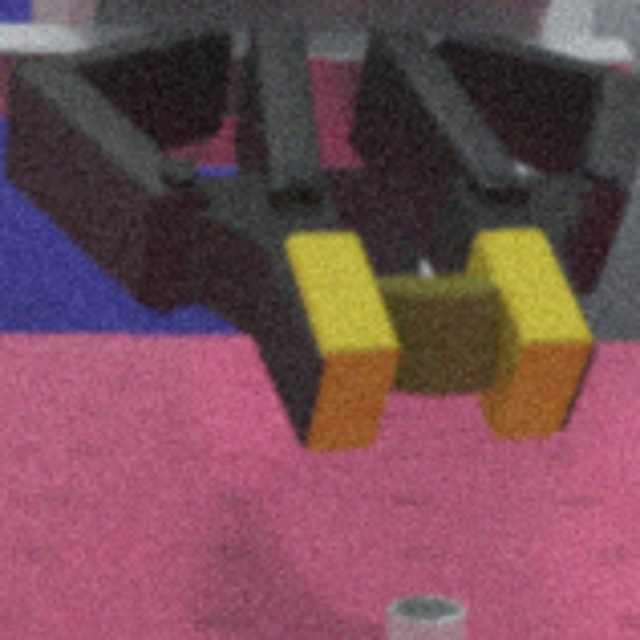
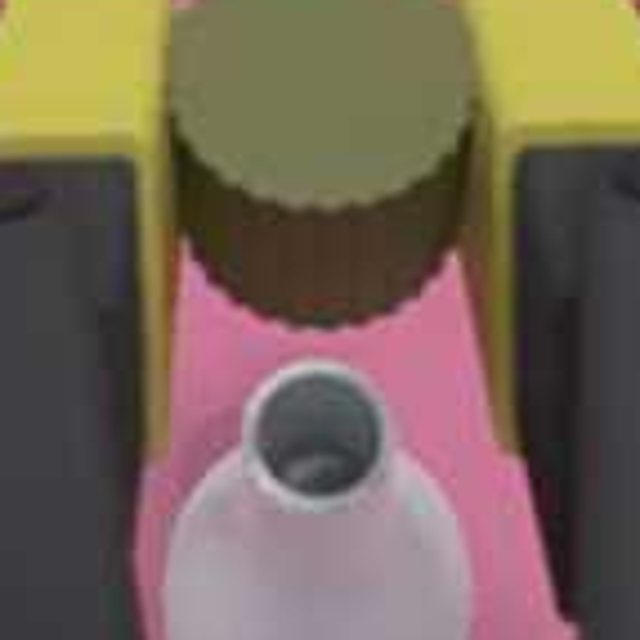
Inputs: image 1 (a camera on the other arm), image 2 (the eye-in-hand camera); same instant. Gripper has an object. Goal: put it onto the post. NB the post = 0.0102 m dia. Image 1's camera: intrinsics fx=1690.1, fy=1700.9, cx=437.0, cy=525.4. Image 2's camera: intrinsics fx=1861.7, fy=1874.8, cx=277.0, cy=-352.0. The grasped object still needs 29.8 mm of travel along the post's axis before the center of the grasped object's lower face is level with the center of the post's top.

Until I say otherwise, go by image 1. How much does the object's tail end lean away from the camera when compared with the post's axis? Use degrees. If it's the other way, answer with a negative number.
-0.1

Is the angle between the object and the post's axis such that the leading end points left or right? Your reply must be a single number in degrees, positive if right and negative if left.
0.2
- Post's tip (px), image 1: (426, 608)
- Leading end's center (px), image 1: (432, 382)
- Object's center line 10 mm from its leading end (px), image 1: (434, 302)
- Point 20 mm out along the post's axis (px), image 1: (430, 459)
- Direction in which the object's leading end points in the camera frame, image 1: [-0.03, 0.95, 0.30]
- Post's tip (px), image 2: (318, 433)
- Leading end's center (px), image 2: (319, 194)
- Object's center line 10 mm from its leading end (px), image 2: (320, 91)
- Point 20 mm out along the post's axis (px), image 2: (319, 282)
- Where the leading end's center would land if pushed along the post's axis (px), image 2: (318, 434)
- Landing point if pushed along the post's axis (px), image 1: (426, 608)
